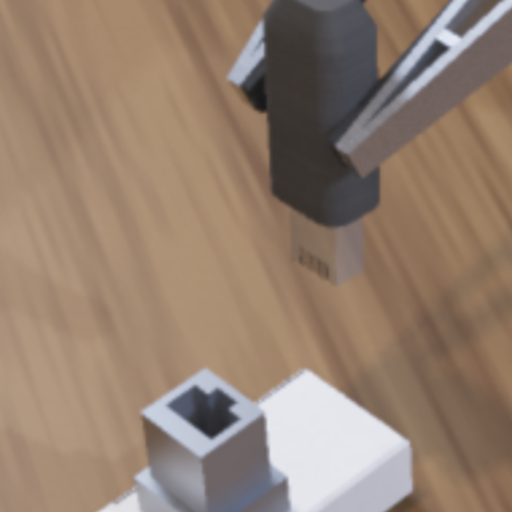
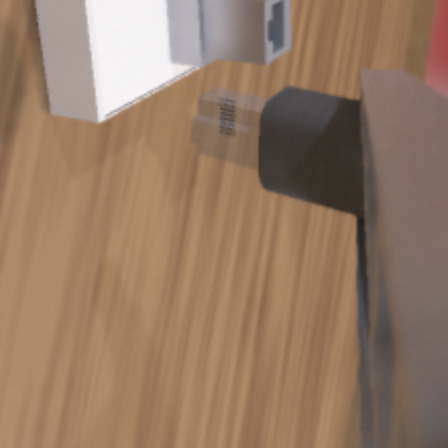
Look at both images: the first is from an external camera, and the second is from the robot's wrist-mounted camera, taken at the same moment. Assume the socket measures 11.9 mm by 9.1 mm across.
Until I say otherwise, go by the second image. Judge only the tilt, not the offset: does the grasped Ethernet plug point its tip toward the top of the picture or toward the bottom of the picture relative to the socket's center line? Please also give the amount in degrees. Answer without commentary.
up, 3.5 degrees
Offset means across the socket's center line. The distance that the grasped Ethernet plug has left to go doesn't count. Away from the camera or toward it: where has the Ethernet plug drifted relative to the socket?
Toward it
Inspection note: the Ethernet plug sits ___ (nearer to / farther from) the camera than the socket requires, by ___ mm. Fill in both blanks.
Nearer to, 32 mm
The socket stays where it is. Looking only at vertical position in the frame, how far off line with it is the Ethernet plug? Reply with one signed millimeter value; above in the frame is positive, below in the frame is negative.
-22 mm
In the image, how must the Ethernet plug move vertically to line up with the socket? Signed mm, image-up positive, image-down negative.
+22 mm
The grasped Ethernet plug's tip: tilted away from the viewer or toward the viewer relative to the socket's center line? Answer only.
away
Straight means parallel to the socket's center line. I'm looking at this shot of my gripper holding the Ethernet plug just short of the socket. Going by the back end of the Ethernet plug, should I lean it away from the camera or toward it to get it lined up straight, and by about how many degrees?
Away from the camera, 3.1°
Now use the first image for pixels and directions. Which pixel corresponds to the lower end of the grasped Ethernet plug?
(327, 265)
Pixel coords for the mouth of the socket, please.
(203, 412)
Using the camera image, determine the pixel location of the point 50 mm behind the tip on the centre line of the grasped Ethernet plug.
(319, 24)
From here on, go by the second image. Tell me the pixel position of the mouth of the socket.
(278, 26)
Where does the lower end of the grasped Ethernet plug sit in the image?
(207, 120)
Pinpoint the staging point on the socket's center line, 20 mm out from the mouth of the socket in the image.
(357, 35)
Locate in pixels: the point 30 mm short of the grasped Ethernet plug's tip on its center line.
(351, 155)
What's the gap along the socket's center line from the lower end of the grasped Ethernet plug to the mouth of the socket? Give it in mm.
2 mm
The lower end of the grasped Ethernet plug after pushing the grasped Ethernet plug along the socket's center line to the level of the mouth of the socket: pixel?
(196, 118)
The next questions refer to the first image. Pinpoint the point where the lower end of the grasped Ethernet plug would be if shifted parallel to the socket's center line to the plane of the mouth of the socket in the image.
(328, 275)
